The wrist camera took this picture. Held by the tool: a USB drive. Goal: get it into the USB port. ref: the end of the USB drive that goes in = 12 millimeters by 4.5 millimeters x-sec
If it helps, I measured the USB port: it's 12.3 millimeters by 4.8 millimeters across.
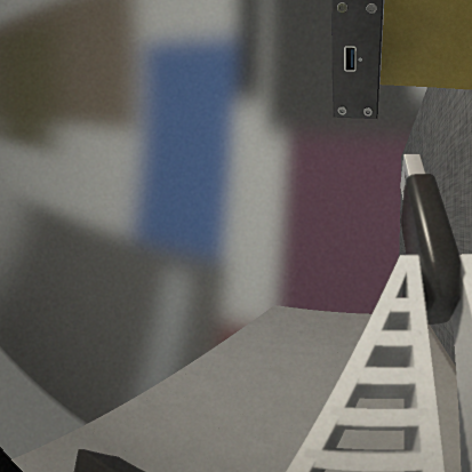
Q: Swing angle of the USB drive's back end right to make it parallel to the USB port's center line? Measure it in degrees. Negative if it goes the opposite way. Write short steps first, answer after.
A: Tip at (409, 170)
30 mm back along its center line: (430, 257)
If it were straight, that would be at (418, 257)
The difference has a component of 12.2 px right
At about 4.58 px/mm, that's 12.2 / 4.58 = 2.7 mm
Its back end leans asin(2.7 / 30) = 5° that way, so its tip points left
=> -5

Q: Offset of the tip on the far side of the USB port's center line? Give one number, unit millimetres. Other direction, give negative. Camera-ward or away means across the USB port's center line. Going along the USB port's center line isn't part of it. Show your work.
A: Tip at (409, 170), USB port at (350, 59)
Gap along the axis ≈ 83.9 mm
Pushed straight in, it lands at (398, 67)
Its miss has a component of 3.8 px away from the camera
Scale that way ≈ 1.83 px/mm
Offset = 3.8 / 1.83 = 2.1 mm
=> 2.1

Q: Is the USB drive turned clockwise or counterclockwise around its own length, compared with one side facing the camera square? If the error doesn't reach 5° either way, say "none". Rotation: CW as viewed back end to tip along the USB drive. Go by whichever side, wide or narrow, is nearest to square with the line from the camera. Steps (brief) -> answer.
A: Across its tip, its midline runs from (401, 170) to (417, 170)
Square to the camera, that would run from (402, 172) to (417, 168)
So it's rolled about 16° clockwise
=> Clockwise
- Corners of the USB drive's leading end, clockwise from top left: (403, 153), (419, 153), (415, 186), (400, 186)
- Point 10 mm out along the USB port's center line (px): (348, 65)
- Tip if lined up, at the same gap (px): (320, 156)
